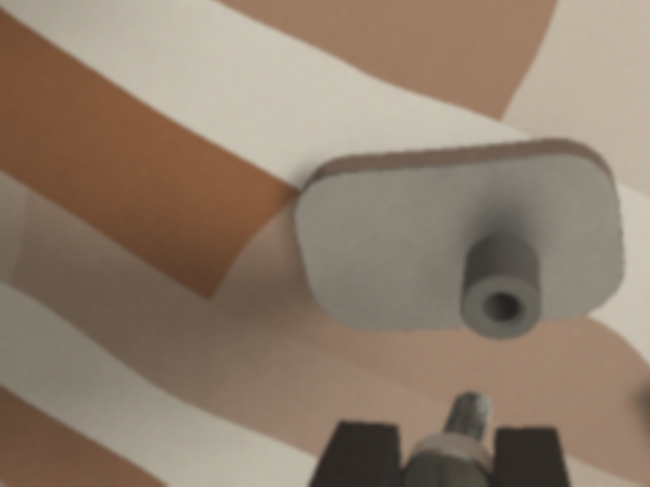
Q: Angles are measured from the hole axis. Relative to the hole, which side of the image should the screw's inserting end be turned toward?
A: Left
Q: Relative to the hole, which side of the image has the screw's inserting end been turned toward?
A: Right
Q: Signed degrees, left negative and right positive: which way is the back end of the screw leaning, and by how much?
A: -5°
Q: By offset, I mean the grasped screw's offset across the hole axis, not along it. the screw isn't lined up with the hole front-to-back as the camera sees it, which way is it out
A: forward, toward the camera
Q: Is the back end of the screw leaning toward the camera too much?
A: Yes
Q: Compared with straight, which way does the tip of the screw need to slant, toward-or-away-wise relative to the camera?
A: Toward the camera
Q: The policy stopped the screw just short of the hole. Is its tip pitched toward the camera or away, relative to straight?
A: Its tip is pitched away from the camera.
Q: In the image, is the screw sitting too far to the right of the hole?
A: No
